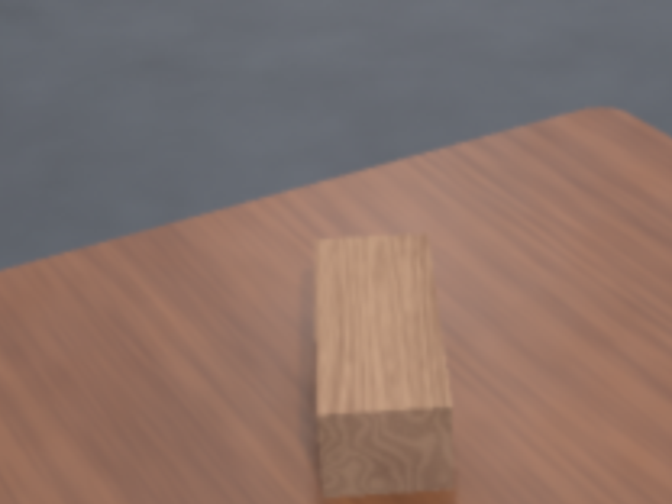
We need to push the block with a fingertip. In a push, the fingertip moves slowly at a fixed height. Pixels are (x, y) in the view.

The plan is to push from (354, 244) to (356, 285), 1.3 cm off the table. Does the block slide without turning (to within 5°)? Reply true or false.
true
